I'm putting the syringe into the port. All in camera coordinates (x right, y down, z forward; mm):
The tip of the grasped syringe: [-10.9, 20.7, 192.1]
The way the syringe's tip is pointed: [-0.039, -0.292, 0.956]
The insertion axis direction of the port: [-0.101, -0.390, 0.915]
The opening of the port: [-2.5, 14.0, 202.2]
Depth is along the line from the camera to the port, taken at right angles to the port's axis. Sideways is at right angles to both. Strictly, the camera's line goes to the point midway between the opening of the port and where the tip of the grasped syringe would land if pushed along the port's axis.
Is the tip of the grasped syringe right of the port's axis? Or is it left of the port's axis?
Left
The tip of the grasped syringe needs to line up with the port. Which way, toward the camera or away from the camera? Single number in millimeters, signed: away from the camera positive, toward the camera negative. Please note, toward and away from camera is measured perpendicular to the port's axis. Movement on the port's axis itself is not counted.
-1.1
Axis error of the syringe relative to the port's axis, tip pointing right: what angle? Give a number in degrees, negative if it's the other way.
3
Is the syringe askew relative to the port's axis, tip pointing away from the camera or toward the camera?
Away
